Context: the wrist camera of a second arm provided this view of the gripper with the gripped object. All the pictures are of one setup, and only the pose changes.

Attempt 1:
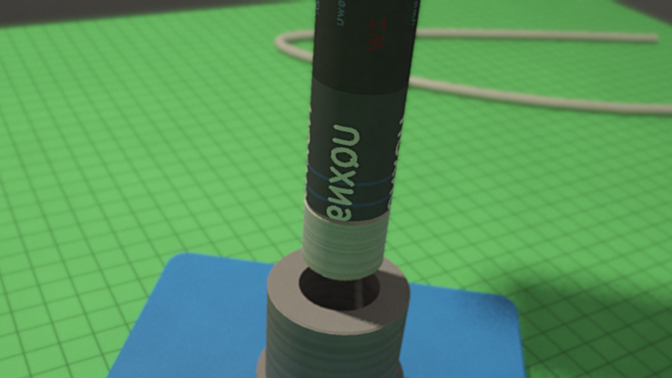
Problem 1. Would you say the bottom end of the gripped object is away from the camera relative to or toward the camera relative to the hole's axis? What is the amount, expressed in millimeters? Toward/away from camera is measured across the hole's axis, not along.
0.0 mm

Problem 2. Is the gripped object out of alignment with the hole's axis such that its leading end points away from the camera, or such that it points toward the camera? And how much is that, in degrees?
0°

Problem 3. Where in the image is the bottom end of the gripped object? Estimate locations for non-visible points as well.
[342, 257]

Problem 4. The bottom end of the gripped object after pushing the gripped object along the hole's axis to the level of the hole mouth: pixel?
[339, 284]

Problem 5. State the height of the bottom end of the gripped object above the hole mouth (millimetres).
6.9

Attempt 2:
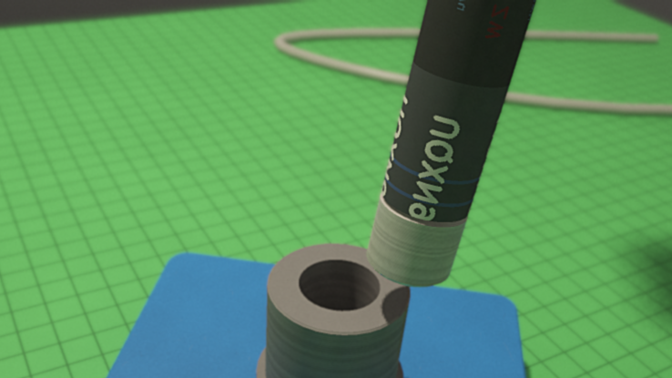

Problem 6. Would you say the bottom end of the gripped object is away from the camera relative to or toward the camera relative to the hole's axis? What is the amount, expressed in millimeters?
4.4 mm toward

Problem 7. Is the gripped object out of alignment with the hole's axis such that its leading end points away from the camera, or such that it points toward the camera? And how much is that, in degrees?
7° toward

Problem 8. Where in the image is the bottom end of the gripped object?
[407, 266]

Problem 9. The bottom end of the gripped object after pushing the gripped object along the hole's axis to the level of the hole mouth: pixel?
[400, 306]

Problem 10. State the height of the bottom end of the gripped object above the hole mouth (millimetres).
10.3

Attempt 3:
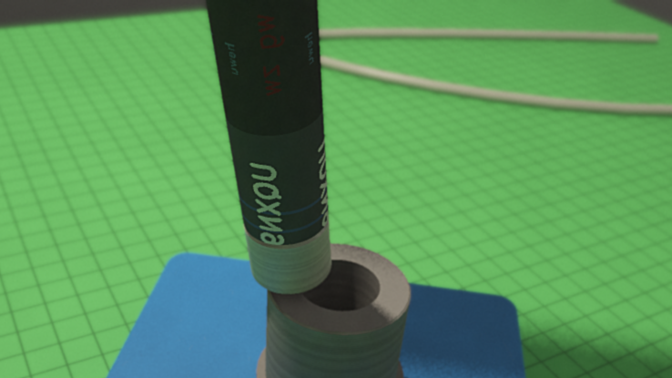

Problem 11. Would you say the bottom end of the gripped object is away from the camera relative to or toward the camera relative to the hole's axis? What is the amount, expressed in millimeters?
1.4 mm away

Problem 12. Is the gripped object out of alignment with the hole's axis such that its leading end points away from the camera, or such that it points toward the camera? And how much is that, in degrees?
9° away

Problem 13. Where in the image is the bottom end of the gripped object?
[291, 267]

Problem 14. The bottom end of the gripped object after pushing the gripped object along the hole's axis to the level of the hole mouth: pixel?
[291, 276]

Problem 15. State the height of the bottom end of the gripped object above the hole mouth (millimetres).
2.4

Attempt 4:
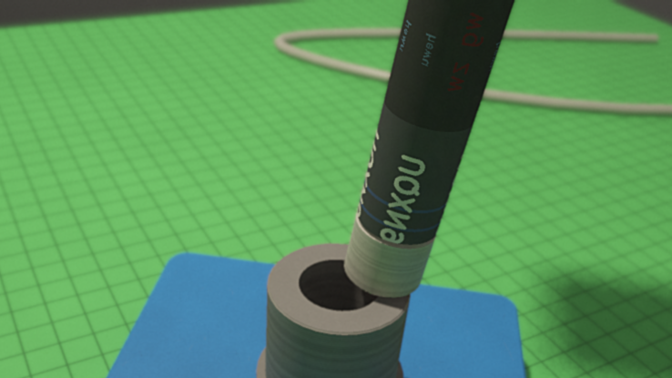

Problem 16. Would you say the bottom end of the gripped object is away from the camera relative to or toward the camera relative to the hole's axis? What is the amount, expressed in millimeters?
3.9 mm away

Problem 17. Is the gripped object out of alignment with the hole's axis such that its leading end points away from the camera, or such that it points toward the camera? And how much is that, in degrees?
1° away

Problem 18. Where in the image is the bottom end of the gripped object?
[382, 274]

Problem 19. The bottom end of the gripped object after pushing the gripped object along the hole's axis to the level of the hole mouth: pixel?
[381, 277]

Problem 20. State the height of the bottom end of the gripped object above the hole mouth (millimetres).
0.9
